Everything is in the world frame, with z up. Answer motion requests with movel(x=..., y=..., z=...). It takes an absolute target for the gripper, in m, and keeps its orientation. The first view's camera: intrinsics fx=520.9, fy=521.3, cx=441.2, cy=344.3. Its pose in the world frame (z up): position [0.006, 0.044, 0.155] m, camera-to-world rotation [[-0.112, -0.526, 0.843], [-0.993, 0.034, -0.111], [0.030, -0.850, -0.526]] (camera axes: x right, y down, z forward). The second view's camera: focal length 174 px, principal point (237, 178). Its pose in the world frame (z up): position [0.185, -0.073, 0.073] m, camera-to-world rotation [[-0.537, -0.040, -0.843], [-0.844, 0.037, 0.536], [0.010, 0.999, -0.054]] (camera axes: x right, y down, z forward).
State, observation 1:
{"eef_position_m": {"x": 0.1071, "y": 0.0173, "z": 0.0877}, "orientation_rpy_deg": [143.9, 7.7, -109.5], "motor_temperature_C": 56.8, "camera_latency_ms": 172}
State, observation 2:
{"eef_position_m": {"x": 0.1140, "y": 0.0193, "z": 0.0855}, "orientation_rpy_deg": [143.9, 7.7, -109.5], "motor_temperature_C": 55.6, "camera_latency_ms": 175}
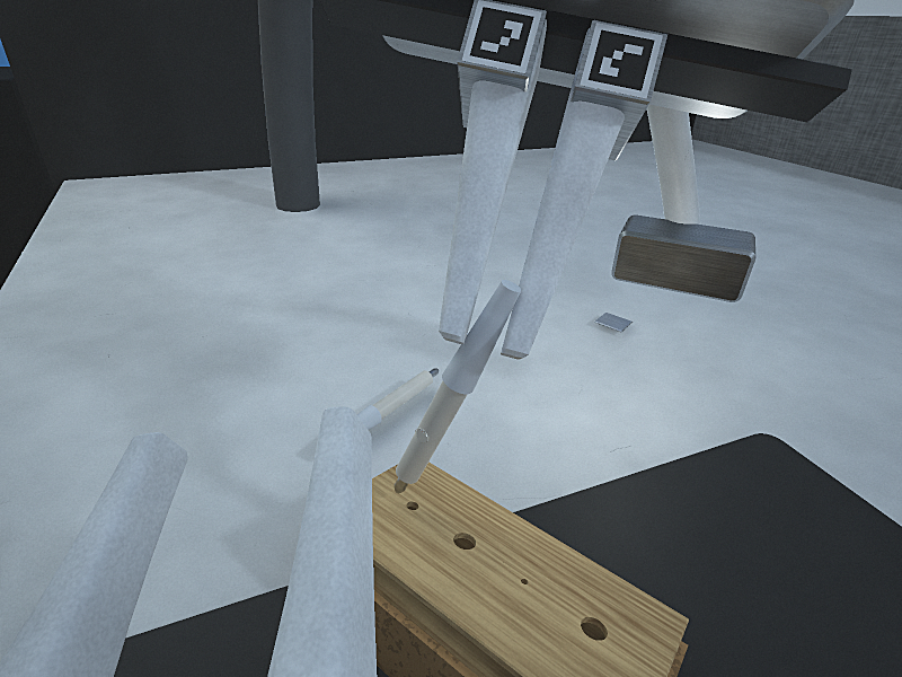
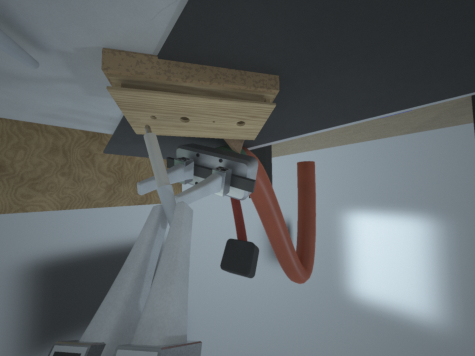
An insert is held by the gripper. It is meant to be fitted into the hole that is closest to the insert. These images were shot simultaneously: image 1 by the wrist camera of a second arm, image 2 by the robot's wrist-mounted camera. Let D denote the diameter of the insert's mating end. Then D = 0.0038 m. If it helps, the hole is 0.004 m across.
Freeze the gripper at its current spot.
movel(x=0.1140, y=0.0193, z=0.0855)

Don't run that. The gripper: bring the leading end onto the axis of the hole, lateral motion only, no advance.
movel(x=0.1129, y=0.0142, z=0.0849)
